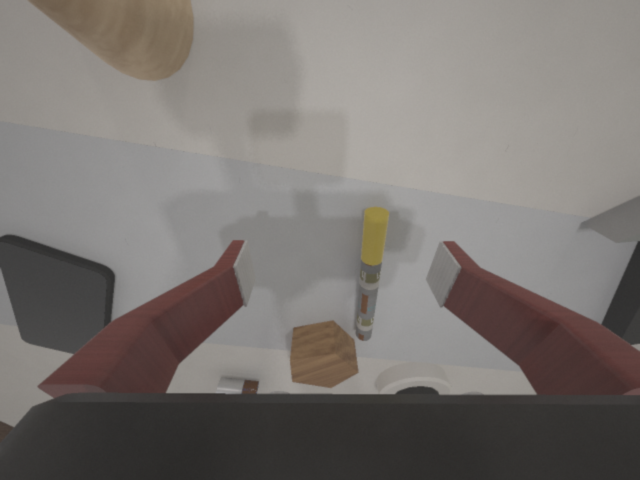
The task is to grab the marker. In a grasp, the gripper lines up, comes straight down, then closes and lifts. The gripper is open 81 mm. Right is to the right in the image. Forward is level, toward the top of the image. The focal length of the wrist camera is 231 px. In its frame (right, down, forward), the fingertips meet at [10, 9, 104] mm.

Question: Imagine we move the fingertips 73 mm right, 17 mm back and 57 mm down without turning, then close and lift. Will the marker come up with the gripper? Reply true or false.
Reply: false

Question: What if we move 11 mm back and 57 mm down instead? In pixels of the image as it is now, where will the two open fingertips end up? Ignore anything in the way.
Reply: [274, 217] and [393, 218]

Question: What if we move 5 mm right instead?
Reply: [262, 261] and [442, 261]

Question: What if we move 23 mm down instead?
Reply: [262, 232] and [414, 232]

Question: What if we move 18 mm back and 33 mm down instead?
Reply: [270, 248] and [402, 248]

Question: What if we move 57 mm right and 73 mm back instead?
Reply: [361, 348] and [489, 349]

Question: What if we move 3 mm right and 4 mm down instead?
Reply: [260, 255] and [435, 256]
